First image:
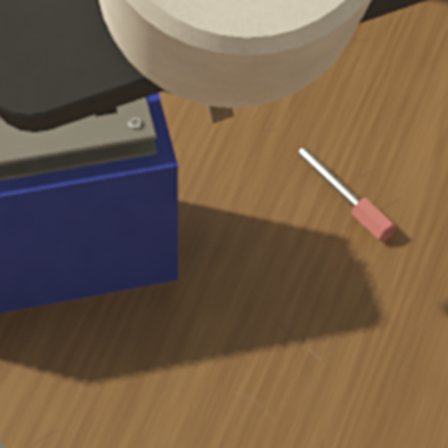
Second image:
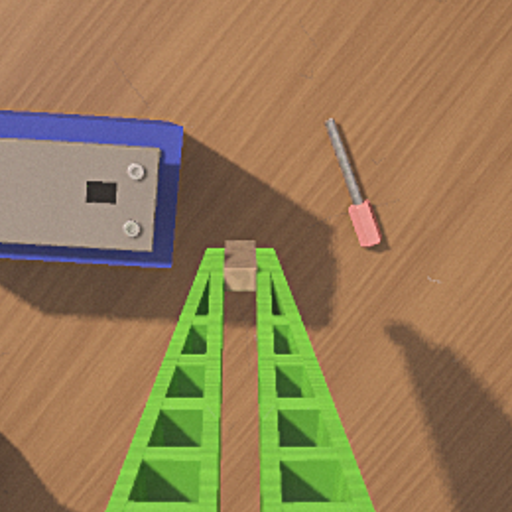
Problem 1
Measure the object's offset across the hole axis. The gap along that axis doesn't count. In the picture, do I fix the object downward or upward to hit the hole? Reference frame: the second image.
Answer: Fix it upward in the picture.
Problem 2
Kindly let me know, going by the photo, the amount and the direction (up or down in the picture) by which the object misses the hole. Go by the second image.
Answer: Down, 14.5 mm
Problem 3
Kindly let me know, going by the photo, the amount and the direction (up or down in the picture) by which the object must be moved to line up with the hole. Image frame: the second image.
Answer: Up, 14.5 mm
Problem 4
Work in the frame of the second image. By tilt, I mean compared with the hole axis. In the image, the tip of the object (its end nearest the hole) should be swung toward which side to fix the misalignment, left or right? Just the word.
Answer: left
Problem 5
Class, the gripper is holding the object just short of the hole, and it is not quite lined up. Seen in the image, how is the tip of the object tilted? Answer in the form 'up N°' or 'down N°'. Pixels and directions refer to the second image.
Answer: up 2°
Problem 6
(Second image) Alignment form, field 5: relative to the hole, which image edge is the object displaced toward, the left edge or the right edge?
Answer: Right edge
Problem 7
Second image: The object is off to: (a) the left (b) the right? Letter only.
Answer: b
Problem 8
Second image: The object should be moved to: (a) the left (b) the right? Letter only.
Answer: a
